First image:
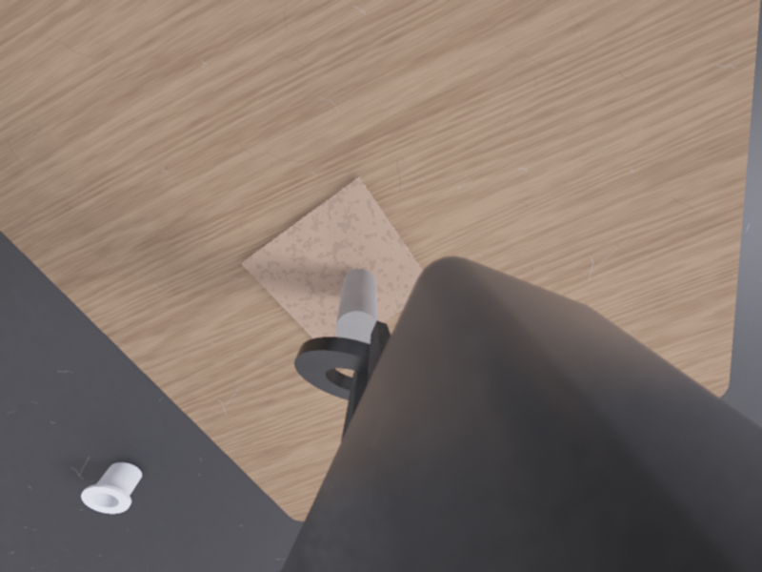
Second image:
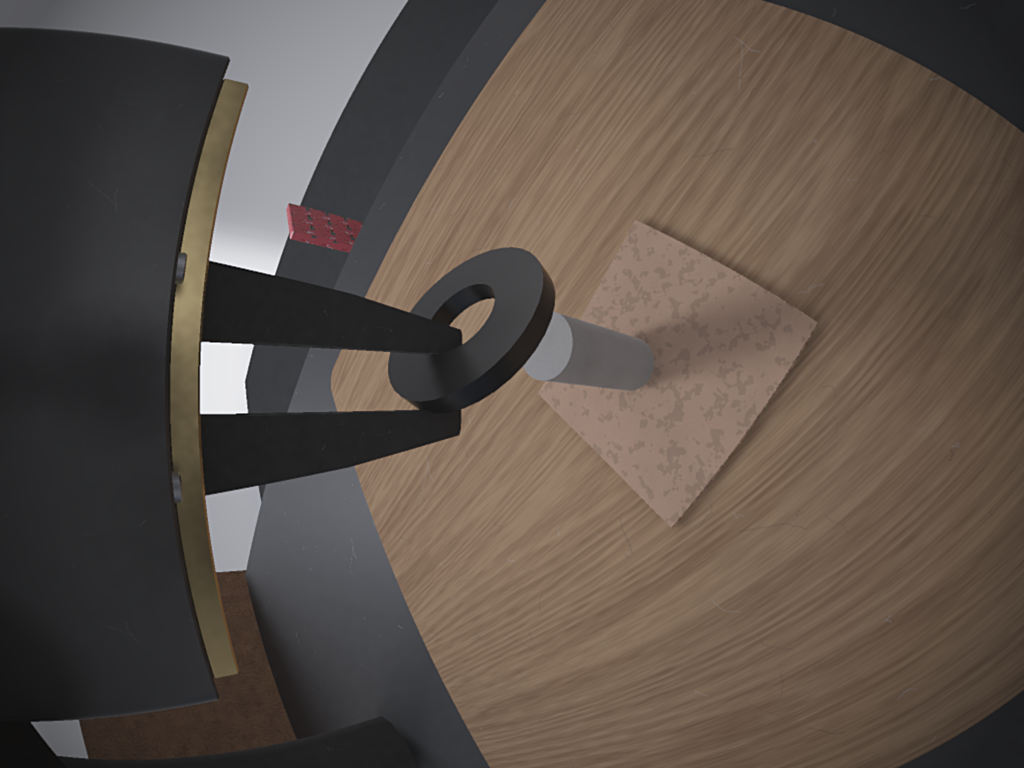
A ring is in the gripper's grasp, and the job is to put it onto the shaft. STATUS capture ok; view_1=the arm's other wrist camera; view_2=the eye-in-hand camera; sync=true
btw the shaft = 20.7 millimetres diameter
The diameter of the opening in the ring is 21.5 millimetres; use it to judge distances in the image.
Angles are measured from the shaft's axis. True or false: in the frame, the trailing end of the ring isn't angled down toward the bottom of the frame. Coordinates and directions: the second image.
True
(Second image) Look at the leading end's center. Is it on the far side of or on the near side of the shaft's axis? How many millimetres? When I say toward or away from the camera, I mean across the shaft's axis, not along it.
0.3 mm to the far side
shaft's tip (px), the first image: [357, 329]
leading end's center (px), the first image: [355, 367]
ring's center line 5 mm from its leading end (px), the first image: [352, 379]
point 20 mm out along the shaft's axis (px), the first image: [355, 356]
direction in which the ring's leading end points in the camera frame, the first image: [0.22, -0.76, 0.62]
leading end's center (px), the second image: [472, 331]
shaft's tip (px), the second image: [544, 345]
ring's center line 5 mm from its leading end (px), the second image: [460, 319]
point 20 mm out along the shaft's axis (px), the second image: [494, 335]
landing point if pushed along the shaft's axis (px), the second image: [543, 345]
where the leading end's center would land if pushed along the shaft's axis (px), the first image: [357, 329]
